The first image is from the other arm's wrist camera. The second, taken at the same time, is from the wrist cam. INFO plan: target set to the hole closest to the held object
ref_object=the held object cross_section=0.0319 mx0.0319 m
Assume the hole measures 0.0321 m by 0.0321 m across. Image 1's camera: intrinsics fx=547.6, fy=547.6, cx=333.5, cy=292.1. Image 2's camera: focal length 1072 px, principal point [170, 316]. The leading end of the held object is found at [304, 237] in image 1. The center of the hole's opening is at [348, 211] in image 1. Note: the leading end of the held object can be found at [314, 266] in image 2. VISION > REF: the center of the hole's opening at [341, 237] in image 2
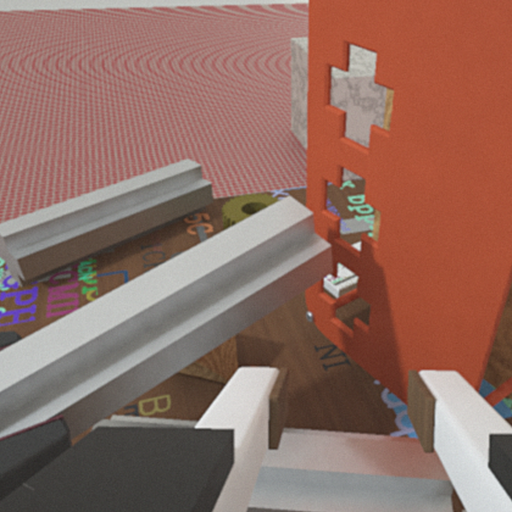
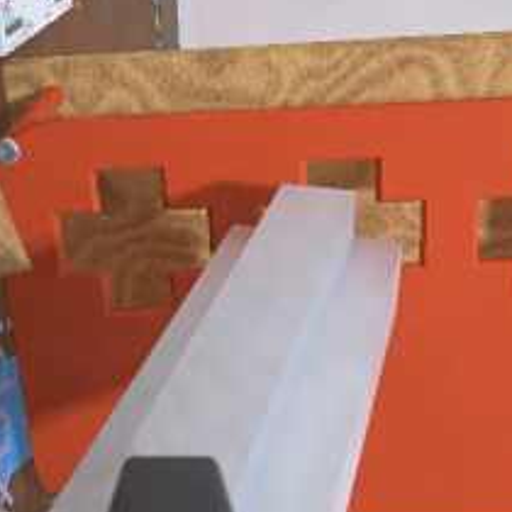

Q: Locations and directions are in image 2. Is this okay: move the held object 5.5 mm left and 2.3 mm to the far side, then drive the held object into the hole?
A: Not yet. That move goes the wrong way. Tilt the held object's rear end 10° right, pivoting on its tip. Twist it 5° counterclockwise, as seen from its rear end. Shift the held object 5.5 mm right and 2.3 mm to the far side. Then slide it straight in.
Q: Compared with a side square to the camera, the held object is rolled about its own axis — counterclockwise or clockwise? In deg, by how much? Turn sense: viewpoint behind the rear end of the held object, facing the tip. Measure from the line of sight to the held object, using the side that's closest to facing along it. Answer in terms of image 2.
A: 18° counterclockwise
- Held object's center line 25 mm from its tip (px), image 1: [250, 269]
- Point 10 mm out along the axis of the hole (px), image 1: [328, 219]
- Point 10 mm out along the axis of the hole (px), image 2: [342, 256]
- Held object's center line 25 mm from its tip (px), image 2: [288, 325]
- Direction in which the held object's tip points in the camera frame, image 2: [0.29, -0.44, 0.85]
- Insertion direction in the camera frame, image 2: [0.12, -0.44, 0.89]
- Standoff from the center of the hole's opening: 19.7 mm
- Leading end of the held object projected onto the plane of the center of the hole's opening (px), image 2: [314, 228]
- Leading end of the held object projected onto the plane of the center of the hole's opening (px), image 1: [344, 221]
